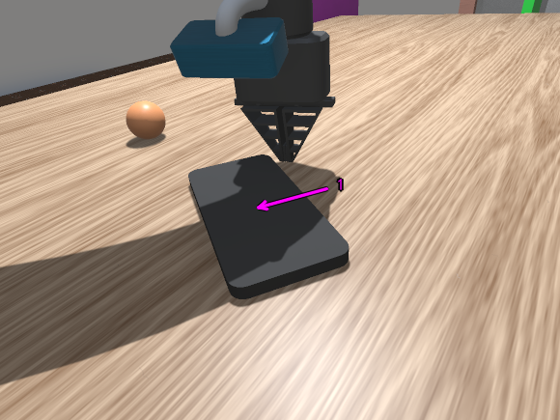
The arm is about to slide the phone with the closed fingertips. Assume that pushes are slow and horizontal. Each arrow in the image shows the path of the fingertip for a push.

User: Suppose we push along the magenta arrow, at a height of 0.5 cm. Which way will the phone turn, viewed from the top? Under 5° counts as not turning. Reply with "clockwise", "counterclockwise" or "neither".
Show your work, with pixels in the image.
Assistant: The push goes from [326, 188] to [258, 207].
In the image, it goes mostly left.
The center of mass is at [254, 208].
The push's line passes through the center of mass.
Pushing left, through the center of mass, slides it with almost no turn.
Answer: neither
